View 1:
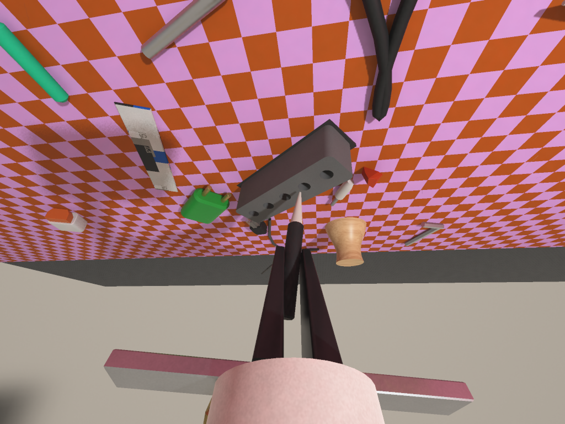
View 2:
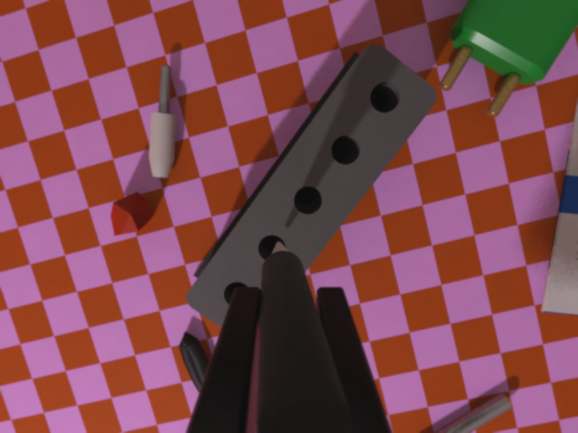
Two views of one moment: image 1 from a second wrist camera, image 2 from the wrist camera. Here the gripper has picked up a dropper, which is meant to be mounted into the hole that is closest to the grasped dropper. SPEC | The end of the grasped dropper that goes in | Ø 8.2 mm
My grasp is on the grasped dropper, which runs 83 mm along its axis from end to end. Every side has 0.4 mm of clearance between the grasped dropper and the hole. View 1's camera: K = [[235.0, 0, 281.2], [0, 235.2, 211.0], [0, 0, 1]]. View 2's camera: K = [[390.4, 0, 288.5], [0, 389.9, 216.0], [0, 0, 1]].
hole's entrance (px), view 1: (304, 186)
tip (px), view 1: (300, 192)
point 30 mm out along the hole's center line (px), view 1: (302, 223)
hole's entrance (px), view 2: (271, 248)
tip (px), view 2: (278, 244)
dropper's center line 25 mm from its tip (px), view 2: (282, 268)
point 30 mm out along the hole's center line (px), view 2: (266, 278)
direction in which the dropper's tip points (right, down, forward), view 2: [-0.06, -0.17, 0.98]
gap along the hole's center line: 4 mm
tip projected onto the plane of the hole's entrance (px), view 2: (279, 241)
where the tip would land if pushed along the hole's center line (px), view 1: (300, 188)
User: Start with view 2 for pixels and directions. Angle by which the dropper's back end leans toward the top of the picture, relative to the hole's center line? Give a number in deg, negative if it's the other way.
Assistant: 0
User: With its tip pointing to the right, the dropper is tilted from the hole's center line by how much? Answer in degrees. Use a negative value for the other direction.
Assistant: -3
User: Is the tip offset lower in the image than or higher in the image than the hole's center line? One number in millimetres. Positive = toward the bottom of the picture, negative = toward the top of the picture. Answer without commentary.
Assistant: -2
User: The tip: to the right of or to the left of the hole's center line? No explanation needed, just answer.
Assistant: right
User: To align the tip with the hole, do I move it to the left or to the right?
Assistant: left
